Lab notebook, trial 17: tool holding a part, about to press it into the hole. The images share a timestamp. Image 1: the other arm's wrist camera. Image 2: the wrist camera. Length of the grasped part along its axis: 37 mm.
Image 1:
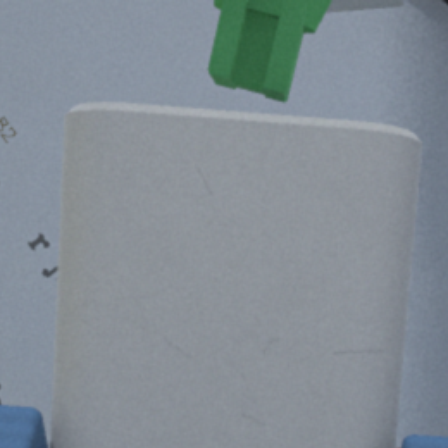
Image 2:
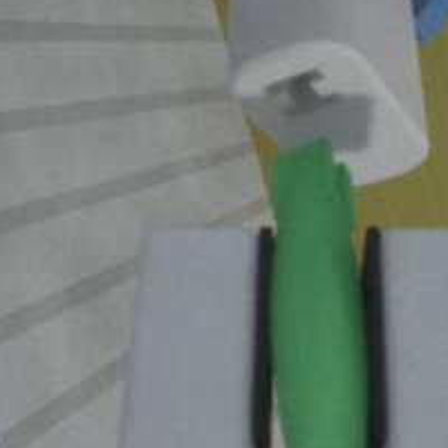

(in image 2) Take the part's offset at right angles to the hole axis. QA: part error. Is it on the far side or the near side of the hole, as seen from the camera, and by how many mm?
Far side, 8.3 mm
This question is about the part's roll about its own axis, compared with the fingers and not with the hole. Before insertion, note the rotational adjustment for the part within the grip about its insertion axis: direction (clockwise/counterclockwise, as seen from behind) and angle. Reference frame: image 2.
Clockwise, 27°
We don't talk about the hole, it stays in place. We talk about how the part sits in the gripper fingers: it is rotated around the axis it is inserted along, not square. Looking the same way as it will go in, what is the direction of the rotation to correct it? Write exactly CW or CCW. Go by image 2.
CW
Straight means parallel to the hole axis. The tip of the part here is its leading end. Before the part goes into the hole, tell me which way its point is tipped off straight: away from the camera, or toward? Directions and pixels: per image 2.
Away
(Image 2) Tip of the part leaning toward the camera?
No
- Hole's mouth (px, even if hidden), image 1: [332, 136]
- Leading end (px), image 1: [248, 88]
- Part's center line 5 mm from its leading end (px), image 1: [261, 31]
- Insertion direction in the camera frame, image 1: [-0.07, 0.99, 0.12]
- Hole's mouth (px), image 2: [303, 94]
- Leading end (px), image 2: [312, 163]
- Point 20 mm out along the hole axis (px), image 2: [309, 254]
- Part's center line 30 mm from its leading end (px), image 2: [322, 393]
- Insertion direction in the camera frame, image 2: [-0.04, -0.85, 0.53]
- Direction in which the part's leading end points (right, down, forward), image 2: [-0.03, -0.73, 0.68]
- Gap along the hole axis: 4.1 mm
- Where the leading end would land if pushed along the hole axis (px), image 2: [311, 134]
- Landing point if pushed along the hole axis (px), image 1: [245, 135]
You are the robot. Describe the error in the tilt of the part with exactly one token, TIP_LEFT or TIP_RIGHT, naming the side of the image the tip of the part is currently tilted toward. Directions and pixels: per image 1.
TIP_LEFT
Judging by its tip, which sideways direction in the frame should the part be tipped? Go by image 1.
Right
